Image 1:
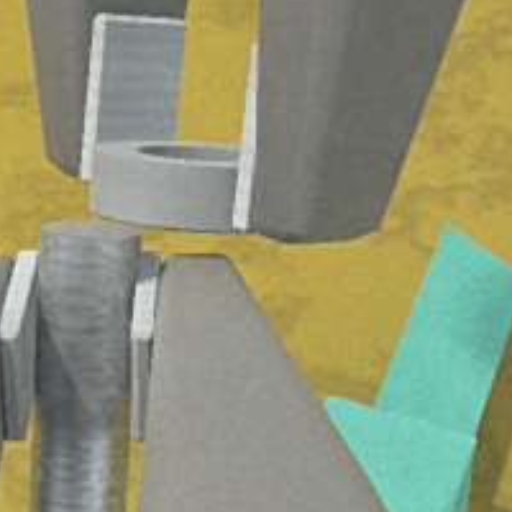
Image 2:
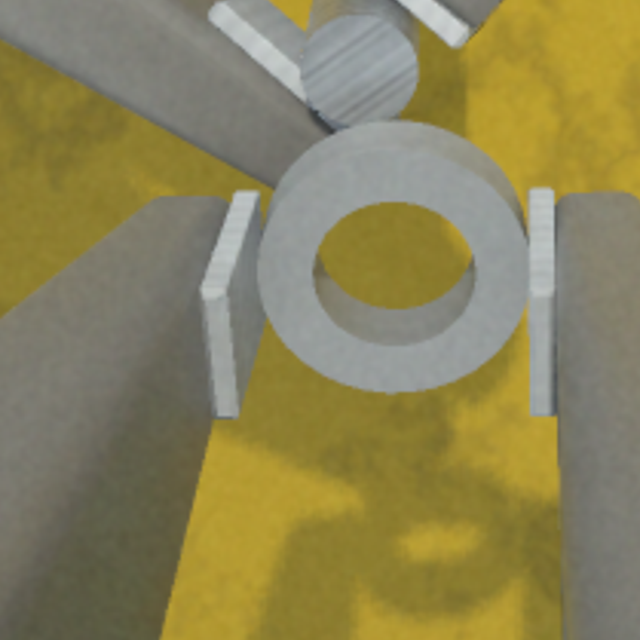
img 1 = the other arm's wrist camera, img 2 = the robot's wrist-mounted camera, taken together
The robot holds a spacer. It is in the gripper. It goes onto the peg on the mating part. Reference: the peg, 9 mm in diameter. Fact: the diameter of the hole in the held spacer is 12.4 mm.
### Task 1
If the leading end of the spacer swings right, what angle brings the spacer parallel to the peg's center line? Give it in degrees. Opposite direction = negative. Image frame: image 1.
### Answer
0

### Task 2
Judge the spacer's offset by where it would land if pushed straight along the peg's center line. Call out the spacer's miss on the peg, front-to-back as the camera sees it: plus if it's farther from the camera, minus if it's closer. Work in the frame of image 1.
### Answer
+11 mm

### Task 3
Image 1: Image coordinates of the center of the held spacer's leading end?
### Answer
(197,215)

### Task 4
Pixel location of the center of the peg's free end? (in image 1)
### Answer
(91,229)

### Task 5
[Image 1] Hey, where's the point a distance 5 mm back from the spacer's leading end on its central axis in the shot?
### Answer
(200,164)

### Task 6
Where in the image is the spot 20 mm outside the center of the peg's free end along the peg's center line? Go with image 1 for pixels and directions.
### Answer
(103,0)

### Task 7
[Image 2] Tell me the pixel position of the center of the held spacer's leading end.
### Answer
(396,240)

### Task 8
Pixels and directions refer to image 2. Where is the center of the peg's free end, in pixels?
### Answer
(359,71)

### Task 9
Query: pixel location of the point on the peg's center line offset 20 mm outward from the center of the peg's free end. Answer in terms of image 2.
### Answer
(347,178)

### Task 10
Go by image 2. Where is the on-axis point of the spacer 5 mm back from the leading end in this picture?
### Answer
(394,269)

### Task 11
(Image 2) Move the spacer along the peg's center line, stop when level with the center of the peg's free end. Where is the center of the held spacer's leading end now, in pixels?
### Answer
(396,239)

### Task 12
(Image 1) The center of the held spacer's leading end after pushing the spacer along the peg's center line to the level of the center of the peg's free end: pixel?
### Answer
(197,217)

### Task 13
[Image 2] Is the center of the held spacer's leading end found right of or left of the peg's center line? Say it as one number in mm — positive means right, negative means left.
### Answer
4
